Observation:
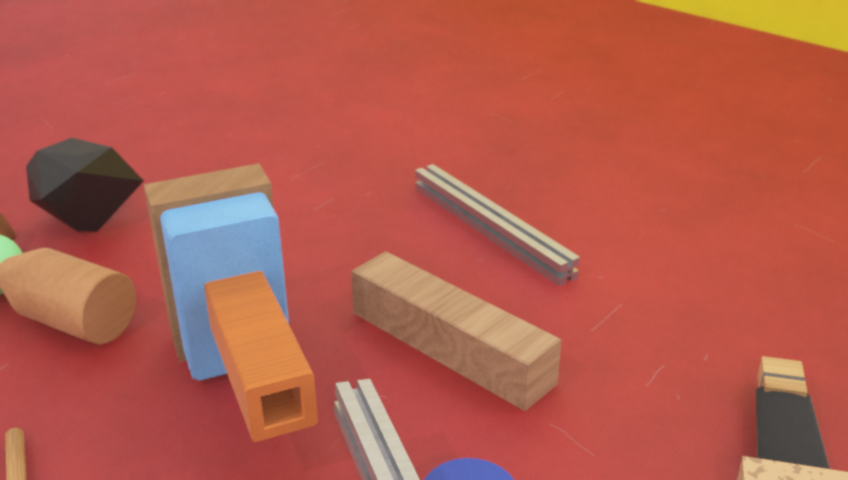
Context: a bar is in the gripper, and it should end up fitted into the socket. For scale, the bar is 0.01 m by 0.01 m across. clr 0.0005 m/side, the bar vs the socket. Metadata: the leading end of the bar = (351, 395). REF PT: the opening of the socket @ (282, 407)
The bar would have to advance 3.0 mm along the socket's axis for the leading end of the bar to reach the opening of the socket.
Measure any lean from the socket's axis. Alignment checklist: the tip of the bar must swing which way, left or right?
left
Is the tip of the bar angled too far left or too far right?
Too far right
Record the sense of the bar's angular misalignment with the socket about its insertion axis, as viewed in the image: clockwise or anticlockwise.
clockwise
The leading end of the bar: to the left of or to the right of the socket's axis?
right
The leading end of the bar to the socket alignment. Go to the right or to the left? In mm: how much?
left, 19 mm
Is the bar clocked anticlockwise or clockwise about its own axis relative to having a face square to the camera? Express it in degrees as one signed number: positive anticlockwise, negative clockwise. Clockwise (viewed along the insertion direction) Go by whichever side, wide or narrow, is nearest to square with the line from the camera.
-23
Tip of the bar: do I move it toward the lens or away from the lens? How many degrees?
Toward the lens, 4°
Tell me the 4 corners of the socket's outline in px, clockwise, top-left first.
(261, 397), (300, 387), (303, 417), (265, 428)
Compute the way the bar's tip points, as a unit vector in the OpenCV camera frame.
[-0.33, -0.45, 0.83]
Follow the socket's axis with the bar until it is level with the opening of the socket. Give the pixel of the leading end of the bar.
(348, 389)
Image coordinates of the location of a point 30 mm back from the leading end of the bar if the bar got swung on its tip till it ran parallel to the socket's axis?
(389, 466)
